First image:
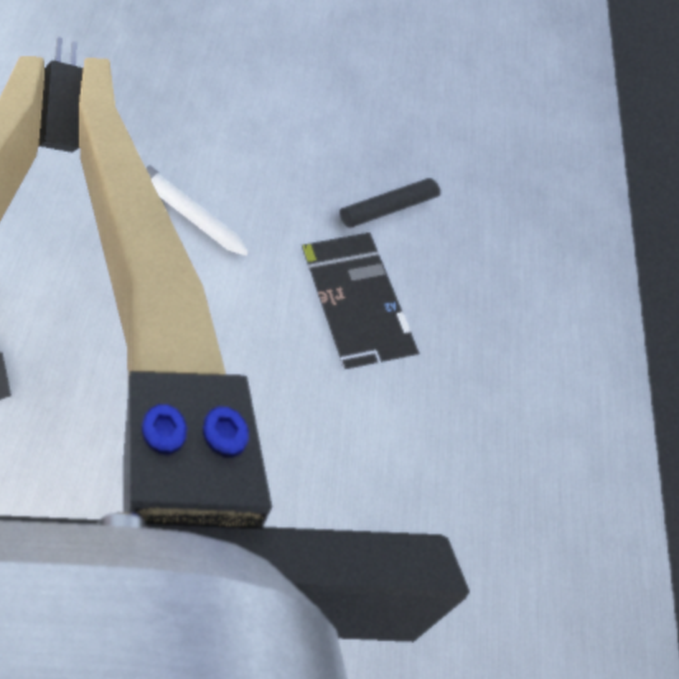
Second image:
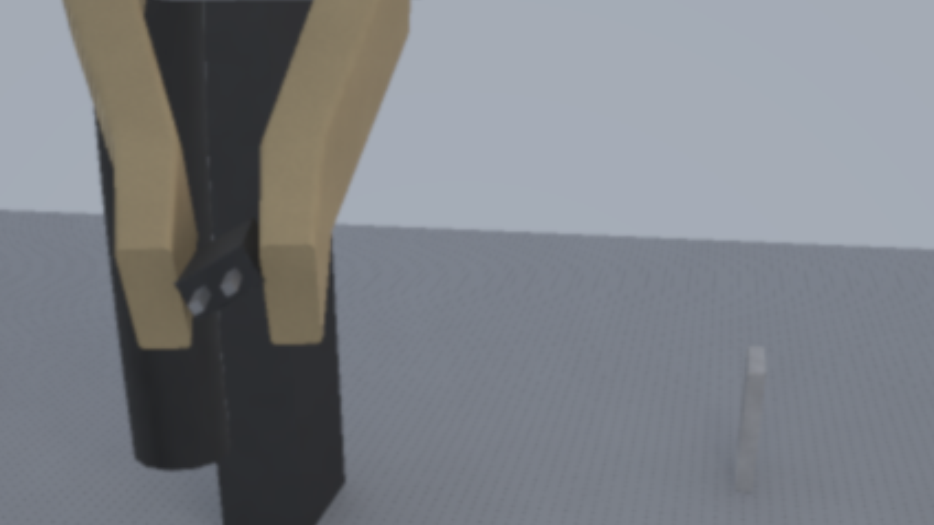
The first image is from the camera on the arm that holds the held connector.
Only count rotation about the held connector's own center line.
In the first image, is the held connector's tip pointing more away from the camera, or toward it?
Away
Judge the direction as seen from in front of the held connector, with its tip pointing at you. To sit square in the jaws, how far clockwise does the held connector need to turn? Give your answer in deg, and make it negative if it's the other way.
27.6
